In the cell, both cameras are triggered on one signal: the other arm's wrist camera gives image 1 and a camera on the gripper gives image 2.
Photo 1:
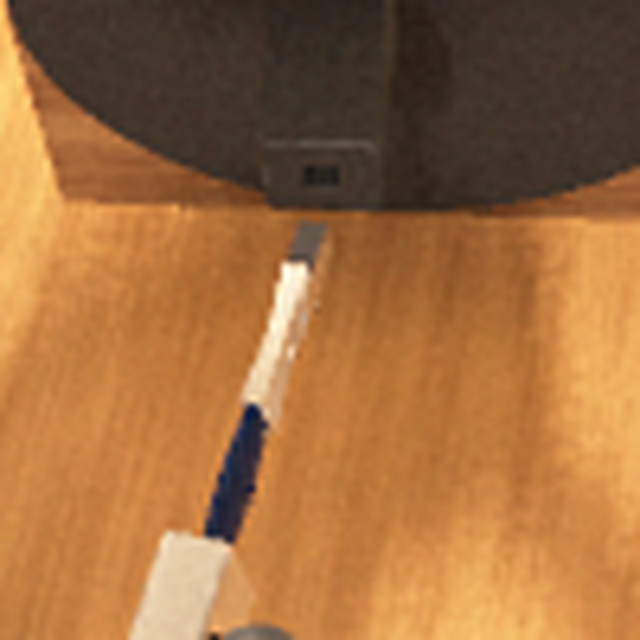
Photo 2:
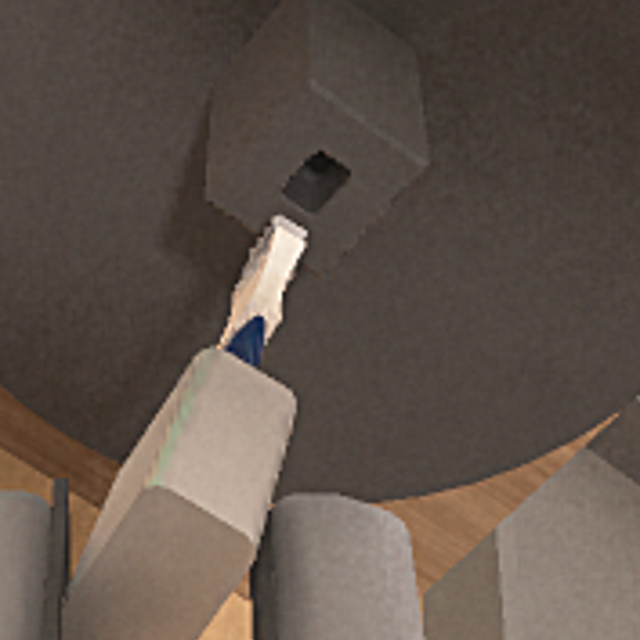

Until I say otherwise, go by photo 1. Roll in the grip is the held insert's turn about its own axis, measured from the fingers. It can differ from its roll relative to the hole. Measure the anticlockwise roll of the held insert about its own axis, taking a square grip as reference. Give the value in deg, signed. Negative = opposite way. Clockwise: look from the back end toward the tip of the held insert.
-29.7
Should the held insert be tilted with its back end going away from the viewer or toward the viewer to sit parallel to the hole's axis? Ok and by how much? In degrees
2.4 degrees away
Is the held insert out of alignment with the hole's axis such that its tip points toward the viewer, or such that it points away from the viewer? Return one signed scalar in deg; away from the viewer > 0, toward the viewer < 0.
2.4
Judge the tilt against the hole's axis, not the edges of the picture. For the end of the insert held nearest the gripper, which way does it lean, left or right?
left
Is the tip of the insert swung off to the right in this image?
Yes.
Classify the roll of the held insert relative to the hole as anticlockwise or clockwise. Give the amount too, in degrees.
7.4 degrees anticlockwise
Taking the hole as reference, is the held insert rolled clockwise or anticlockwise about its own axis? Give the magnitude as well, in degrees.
7.4 degrees anticlockwise
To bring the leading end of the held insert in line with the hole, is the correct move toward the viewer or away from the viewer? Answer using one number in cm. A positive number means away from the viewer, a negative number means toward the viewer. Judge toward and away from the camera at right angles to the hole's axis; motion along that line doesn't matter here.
-0.37
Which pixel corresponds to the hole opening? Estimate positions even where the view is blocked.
(320, 179)
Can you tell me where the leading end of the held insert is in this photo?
(317, 233)
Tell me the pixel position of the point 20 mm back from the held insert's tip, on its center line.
(254, 428)
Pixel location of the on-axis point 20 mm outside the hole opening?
(303, 384)
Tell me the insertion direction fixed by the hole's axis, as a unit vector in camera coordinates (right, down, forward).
[0.05, -0.83, 0.56]
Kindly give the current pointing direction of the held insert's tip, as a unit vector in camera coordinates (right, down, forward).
[0.24, -0.77, 0.59]
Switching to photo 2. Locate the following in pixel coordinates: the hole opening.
(316, 184)
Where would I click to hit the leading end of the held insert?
(278, 243)
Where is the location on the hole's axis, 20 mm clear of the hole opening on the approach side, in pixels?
(319, 335)
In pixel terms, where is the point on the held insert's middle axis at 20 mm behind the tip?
(238, 353)
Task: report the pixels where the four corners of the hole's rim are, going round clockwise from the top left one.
(318, 150), (353, 174), (314, 218), (279, 193)
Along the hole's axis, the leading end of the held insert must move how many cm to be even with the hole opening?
0.35 cm
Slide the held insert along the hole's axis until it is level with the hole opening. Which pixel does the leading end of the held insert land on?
(278, 219)
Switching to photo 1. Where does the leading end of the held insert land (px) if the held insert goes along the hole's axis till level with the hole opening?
(319, 200)
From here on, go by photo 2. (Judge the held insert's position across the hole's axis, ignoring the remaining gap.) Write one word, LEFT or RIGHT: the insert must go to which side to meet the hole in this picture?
RIGHT
